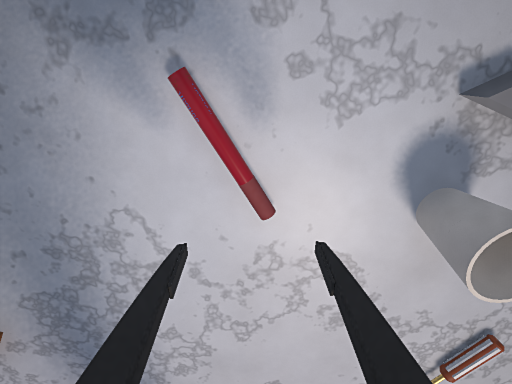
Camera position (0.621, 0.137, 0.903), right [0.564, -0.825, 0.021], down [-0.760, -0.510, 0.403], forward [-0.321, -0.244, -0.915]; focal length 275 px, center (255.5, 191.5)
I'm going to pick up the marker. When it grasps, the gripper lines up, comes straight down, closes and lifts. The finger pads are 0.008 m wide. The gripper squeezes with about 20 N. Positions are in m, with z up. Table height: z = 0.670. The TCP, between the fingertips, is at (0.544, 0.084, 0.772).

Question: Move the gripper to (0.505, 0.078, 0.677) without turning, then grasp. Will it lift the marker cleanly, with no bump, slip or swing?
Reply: No
